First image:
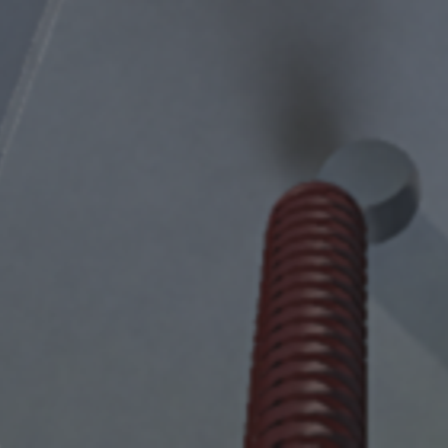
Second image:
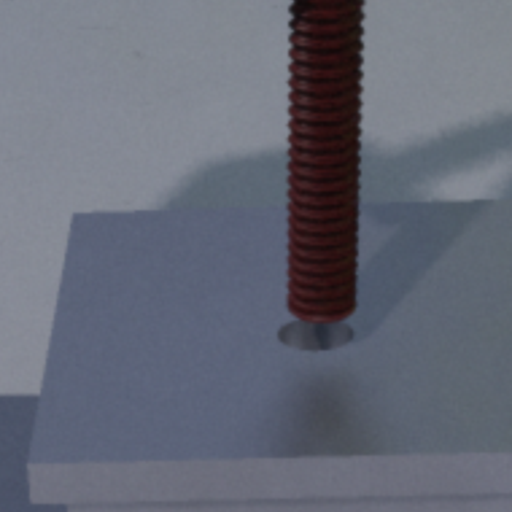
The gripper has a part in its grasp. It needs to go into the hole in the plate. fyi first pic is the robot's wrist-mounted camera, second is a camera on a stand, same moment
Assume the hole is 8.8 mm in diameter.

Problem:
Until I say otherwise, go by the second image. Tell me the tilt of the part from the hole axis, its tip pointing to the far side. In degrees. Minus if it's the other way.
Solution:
3
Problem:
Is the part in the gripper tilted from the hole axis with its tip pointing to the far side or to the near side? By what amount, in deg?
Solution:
far side, 3°
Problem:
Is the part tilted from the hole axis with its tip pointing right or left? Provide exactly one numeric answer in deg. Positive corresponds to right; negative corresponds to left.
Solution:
-1
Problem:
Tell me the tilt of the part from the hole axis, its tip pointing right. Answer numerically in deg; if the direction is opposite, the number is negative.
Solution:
-1
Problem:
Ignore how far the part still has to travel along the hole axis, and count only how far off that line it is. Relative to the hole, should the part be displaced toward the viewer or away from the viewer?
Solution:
Away from the viewer
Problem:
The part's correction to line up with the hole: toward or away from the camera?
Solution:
Away
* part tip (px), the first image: (316, 227)
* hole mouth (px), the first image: (368, 192)
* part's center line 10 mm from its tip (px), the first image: (311, 326)
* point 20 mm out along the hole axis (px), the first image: (387, 390)
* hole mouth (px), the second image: (315, 334)
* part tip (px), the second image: (321, 308)
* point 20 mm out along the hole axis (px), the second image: (313, 170)
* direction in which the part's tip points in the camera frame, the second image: [0.03, 0.86, 0.51]
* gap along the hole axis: 0.005 m
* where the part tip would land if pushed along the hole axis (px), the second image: (322, 351)
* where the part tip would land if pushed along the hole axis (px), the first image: (314, 182)
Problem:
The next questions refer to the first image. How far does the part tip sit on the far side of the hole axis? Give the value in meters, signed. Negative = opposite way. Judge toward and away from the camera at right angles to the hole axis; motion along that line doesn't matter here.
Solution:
-0.001
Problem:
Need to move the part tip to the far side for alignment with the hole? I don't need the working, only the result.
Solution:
yes
